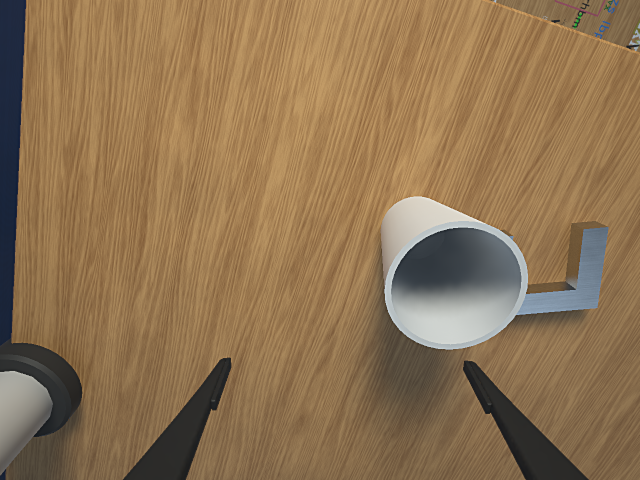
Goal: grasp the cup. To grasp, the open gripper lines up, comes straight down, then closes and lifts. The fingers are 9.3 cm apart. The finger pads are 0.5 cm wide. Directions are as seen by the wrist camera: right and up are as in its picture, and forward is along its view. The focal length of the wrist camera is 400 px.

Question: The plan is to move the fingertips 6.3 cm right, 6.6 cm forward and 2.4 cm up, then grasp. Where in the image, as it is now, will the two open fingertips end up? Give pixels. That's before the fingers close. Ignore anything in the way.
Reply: (367, 283) and (531, 285)

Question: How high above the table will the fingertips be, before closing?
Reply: 9.5 cm

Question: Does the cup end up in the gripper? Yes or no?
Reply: Yes
